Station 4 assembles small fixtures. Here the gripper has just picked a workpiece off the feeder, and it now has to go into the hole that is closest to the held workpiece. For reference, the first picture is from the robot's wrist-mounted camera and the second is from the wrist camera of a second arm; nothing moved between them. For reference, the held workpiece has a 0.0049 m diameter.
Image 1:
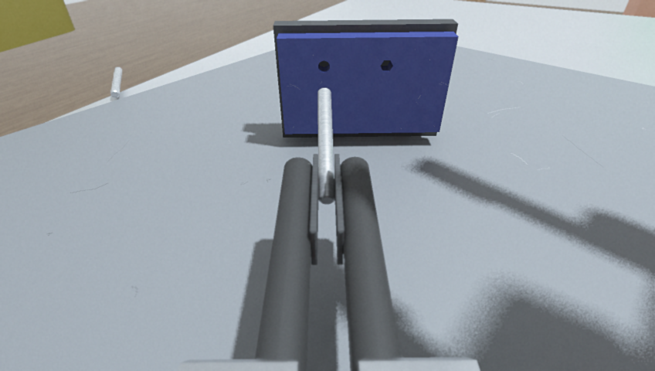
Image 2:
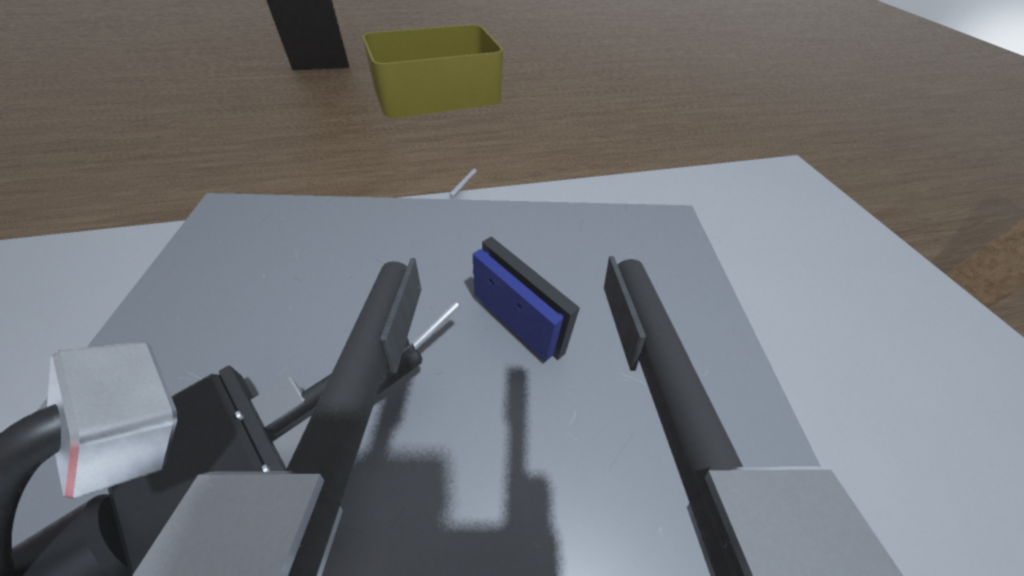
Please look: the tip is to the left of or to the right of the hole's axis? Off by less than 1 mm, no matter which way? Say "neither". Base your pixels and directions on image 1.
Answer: neither
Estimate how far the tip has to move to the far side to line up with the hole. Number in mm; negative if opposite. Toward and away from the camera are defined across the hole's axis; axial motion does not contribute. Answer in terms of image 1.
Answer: 0
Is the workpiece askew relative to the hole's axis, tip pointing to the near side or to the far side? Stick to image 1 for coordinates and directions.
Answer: Near side
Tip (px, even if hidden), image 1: (324, 92)
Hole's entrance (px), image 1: (324, 66)
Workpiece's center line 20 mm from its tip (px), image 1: (325, 132)
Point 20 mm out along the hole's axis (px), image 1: (324, 84)
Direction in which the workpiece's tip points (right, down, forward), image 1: [-0.02, -0.83, 0.56]
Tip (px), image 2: (458, 303)
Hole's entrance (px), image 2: (491, 282)
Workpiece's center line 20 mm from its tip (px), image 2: (434, 326)
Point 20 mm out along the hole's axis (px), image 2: (467, 297)
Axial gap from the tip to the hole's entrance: 28 mm
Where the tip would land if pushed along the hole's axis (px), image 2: (491, 281)
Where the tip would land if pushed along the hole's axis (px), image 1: (324, 66)
